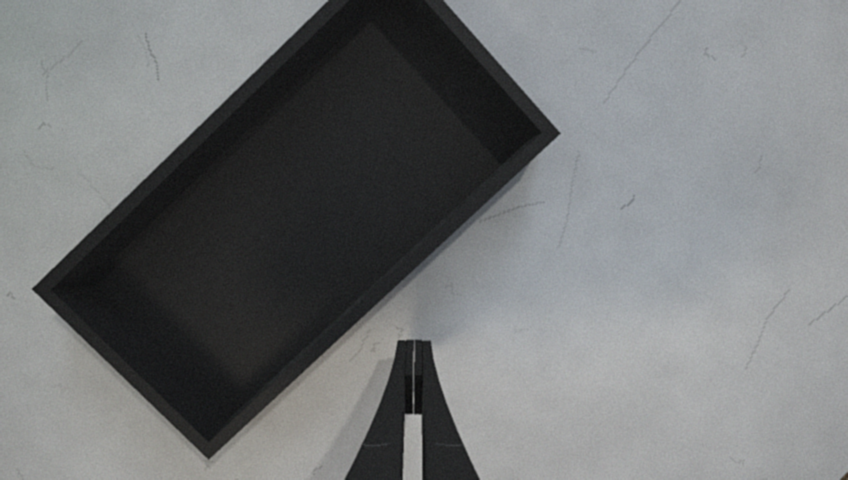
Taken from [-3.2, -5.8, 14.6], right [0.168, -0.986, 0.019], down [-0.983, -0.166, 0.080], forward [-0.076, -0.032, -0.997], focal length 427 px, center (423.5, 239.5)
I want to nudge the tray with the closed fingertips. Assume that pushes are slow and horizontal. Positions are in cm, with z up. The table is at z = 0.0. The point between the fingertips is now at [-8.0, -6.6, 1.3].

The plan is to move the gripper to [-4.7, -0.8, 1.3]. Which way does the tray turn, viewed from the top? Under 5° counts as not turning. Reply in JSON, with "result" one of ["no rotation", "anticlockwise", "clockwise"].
{"result": "clockwise"}

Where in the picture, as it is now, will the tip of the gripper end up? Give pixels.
[248, 225]

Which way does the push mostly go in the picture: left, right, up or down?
left

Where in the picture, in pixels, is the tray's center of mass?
[306, 210]
